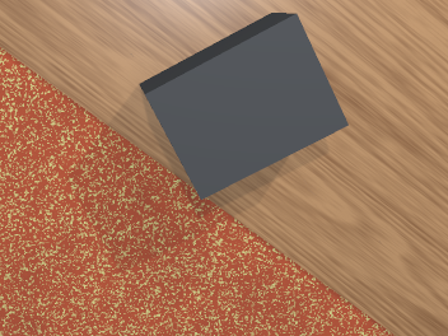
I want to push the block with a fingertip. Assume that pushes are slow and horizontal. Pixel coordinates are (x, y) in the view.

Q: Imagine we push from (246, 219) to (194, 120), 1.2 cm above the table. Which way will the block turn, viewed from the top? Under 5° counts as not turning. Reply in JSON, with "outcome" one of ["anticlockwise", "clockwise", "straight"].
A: {"outcome": "clockwise"}
